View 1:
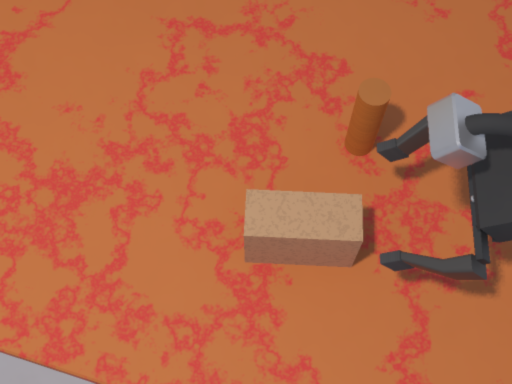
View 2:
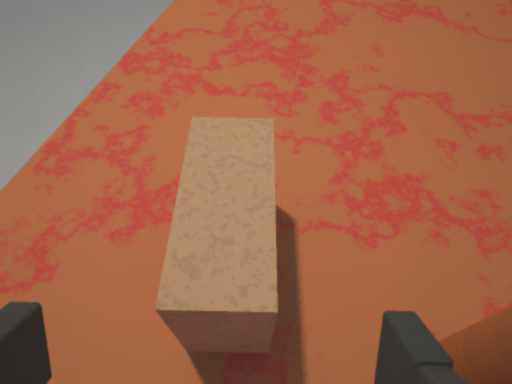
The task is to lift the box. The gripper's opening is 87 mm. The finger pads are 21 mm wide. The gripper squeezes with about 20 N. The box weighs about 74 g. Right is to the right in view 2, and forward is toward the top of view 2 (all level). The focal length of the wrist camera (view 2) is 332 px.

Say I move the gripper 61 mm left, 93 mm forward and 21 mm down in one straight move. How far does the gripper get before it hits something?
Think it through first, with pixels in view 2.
Path of the gripper's tip: (213, 344) to (103, 144)
Height above the table: 93 mm to 72 mm
After 70 mm, a finger hits the box at (244, 226).
Answer: About 70 mm
